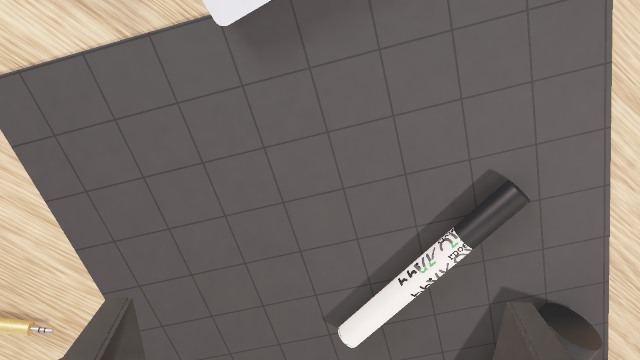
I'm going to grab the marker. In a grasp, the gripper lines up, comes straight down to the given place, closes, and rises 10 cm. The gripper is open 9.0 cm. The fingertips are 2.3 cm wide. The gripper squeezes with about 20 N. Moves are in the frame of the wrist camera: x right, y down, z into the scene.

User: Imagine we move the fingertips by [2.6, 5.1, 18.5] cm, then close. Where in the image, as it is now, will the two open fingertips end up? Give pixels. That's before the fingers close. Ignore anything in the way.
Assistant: [289, 319] and [430, 321]

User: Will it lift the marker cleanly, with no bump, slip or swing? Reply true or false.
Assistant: true
